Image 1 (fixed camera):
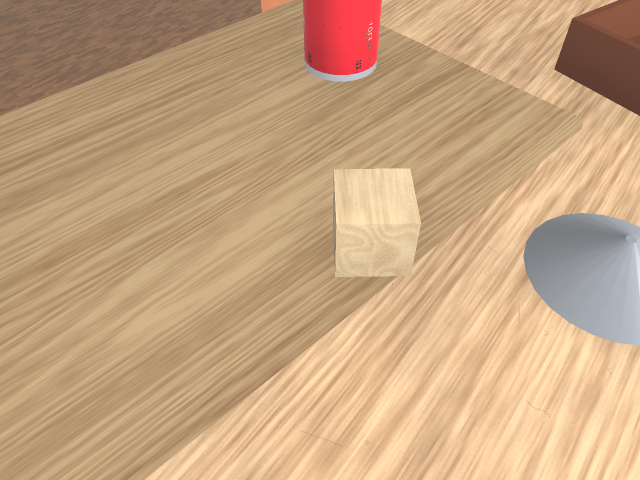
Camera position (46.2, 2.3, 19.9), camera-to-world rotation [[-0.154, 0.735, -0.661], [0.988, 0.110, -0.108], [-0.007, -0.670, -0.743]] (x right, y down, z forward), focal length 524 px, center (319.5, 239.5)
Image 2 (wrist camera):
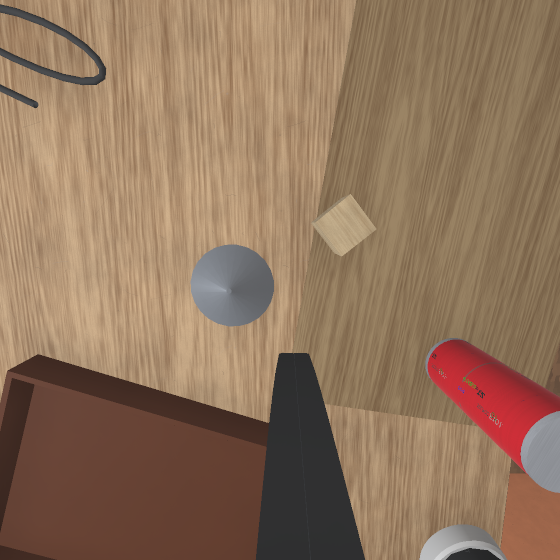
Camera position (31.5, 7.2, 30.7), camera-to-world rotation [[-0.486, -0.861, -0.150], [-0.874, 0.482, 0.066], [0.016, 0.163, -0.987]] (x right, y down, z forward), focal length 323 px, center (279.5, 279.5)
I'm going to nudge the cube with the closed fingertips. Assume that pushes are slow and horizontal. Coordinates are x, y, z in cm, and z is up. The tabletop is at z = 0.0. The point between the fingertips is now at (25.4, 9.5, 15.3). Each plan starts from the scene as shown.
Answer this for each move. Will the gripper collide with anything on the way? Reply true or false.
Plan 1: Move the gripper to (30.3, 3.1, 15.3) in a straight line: false
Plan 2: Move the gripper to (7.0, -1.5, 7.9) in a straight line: true
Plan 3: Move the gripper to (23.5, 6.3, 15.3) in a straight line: false
